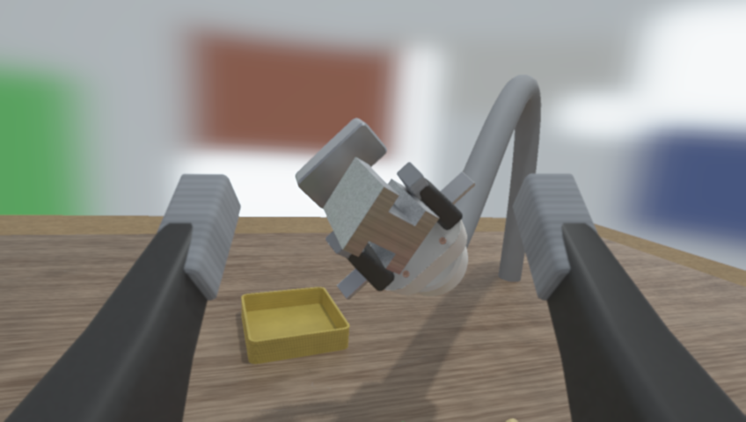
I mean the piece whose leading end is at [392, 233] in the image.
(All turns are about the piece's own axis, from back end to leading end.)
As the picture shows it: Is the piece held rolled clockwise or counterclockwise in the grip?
counterclockwise
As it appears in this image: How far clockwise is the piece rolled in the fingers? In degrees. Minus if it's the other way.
-16
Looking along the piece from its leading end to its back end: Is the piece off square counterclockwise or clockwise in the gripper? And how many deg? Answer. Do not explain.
16° counterclockwise
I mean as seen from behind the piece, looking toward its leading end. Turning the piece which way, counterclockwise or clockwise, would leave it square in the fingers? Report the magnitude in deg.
16° counterclockwise
